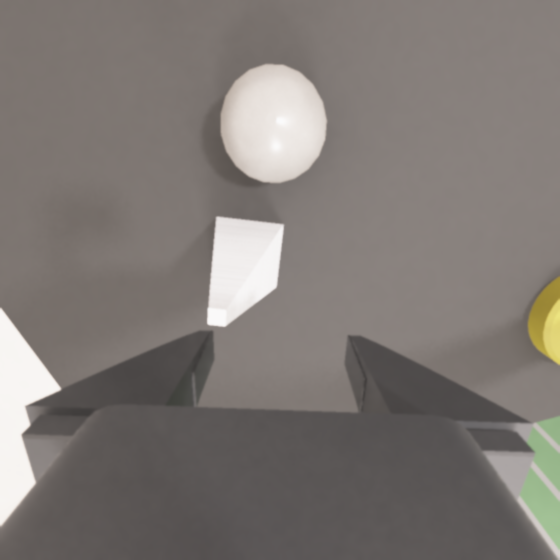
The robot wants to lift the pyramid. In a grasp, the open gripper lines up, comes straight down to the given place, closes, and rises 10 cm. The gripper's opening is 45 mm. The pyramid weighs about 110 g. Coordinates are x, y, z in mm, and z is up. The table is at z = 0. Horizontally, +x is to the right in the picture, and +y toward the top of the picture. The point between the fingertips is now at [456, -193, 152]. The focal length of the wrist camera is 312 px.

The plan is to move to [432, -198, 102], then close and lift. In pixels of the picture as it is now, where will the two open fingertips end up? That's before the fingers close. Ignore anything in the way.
[188, 302] and [278, 305]

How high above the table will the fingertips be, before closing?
102 mm

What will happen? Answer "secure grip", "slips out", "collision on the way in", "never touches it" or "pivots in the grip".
secure grip

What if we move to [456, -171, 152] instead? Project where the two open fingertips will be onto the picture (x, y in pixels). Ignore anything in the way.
[209, 286] and [350, 291]

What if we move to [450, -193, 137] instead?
[207, 324] and [323, 328]
